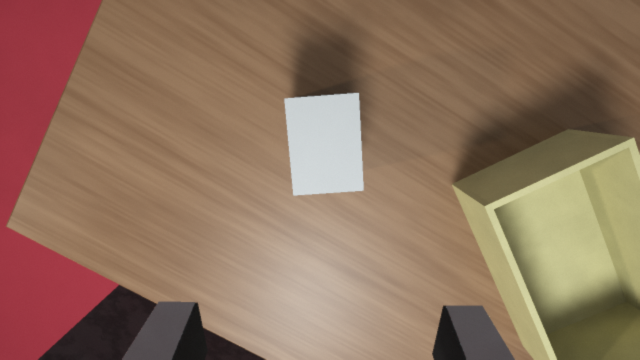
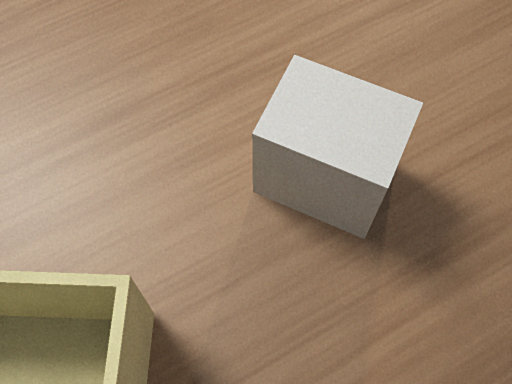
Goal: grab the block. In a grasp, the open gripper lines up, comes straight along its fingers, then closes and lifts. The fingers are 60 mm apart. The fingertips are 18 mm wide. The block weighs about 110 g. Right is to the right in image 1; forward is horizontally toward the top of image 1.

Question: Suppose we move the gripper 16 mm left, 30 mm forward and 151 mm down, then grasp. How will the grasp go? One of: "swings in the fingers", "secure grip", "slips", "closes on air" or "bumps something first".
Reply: bumps something first

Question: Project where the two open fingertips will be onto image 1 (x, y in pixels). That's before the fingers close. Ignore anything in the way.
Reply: [250, 141] and [343, 142]

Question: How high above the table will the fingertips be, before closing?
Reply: 21 mm

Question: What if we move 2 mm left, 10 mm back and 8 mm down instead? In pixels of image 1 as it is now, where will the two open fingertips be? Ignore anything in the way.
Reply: [206, 341] and [418, 344]

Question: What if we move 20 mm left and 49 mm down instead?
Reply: [190, 249] and [345, 251]

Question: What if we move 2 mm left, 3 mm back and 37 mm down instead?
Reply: [231, 271] and [399, 273]

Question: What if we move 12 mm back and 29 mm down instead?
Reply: [232, 305] and [408, 307]

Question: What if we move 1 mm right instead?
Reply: [206, 327] and [440, 330]

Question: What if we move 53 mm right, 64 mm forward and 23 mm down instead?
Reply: [403, 72] and [619, 74]

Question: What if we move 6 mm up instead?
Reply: [195, 341] and [444, 345]
